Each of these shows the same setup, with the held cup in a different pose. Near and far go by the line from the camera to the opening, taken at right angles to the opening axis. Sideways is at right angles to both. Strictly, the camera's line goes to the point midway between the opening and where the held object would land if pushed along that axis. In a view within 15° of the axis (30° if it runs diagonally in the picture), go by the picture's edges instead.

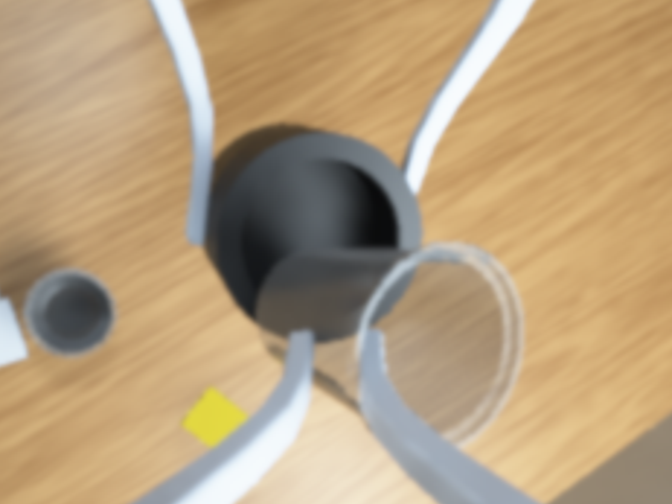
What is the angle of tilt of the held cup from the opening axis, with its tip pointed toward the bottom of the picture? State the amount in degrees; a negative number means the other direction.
4
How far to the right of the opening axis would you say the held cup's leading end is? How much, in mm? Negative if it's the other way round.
-3.2
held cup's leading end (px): (312, 310)
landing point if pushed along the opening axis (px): (307, 305)
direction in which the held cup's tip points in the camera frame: [-0.52, -0.17, 0.83]

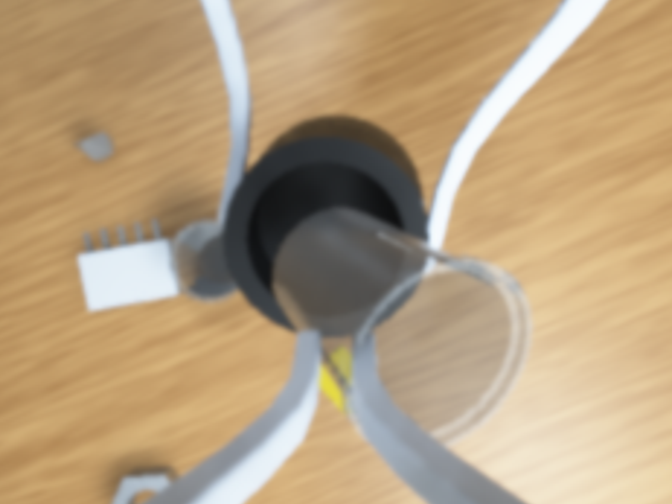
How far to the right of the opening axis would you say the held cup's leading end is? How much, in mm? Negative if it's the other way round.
2.4
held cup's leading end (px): (331, 268)
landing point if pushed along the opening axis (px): (333, 257)
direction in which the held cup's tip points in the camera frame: [-0.42, -0.42, 0.81]

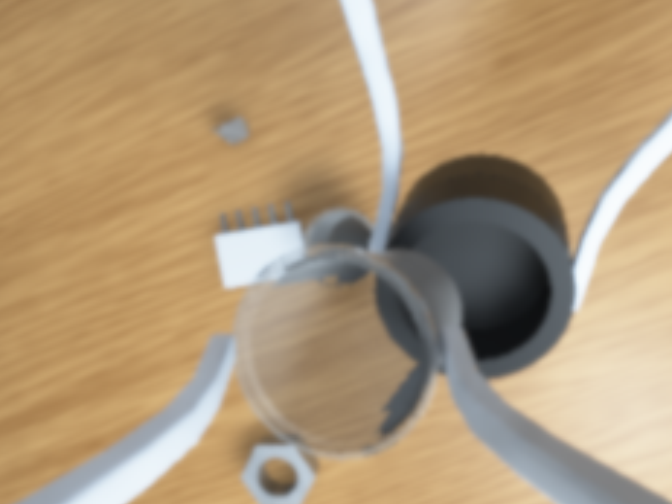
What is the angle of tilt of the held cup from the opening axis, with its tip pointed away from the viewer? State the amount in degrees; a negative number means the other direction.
13
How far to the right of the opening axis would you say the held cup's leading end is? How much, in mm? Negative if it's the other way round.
-13.9
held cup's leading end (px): (400, 310)
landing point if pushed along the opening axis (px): (408, 283)
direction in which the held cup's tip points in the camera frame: [0.37, -0.19, 0.91]

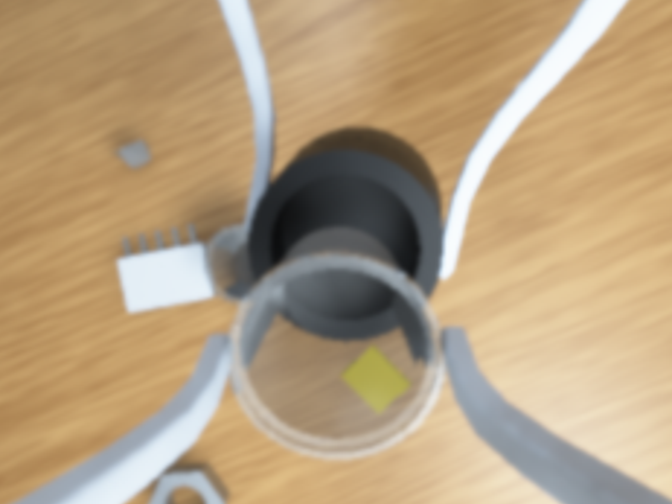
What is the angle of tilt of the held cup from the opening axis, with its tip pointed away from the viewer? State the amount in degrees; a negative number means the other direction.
3
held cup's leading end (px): (339, 287)
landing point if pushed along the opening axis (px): (344, 269)
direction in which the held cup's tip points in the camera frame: [0.04, -0.33, 0.94]

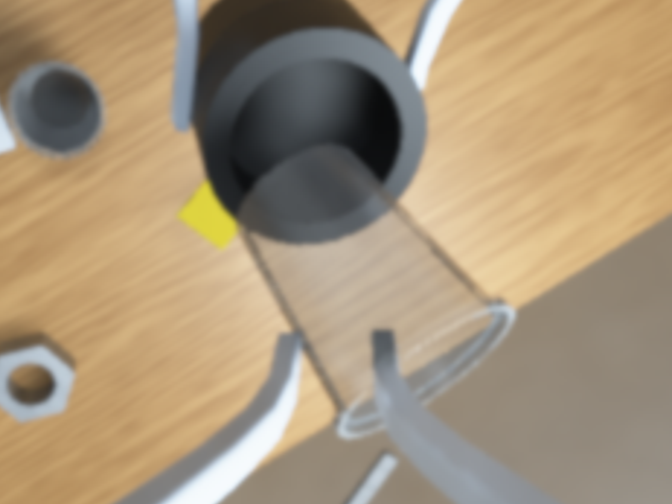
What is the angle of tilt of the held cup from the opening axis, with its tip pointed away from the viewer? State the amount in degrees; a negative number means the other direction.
-30
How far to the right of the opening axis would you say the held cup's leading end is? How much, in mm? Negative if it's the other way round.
-7.4
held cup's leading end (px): (296, 196)
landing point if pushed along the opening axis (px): (287, 175)
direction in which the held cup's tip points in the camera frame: [-0.53, -0.77, 0.35]

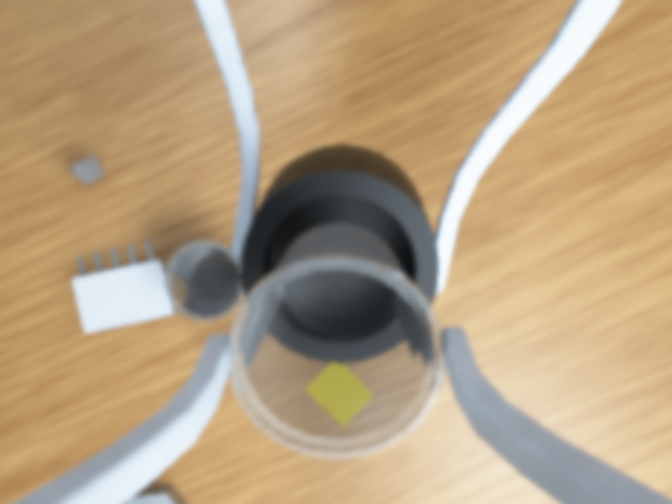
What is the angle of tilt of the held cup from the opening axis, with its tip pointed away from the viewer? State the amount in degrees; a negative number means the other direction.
0
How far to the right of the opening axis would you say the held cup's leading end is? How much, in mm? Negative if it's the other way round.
0.0
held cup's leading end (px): (339, 282)
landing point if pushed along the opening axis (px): (339, 271)
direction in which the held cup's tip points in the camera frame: [0.04, -0.36, 0.93]

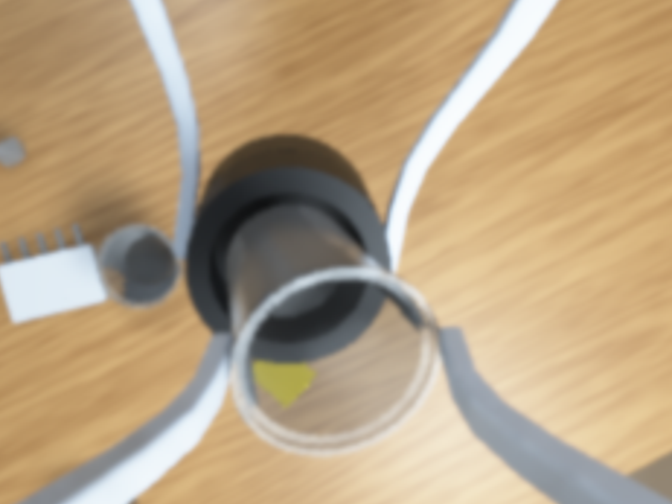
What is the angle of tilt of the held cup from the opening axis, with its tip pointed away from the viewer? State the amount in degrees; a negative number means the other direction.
-6
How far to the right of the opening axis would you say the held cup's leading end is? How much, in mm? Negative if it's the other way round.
-0.1
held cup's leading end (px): (288, 263)
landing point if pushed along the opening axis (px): (287, 259)
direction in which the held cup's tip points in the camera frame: [-0.23, -0.47, 0.85]

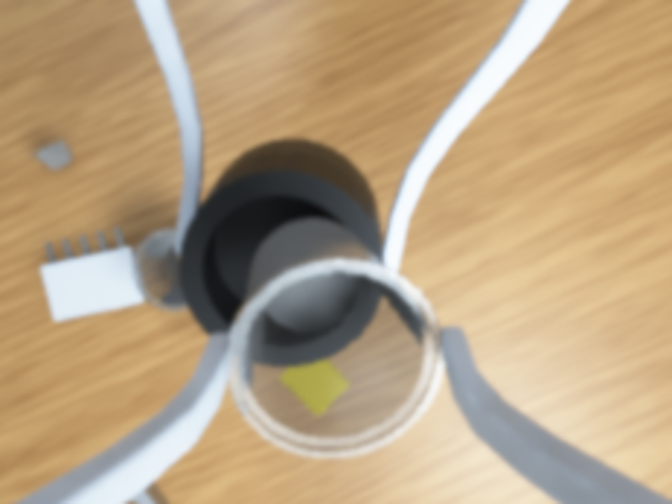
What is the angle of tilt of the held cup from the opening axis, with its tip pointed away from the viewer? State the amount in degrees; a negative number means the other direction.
2
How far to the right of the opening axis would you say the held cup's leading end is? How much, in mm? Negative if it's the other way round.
6.1
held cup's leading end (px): (311, 278)
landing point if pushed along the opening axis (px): (311, 275)
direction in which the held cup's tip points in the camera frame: [-0.11, -0.38, 0.92]
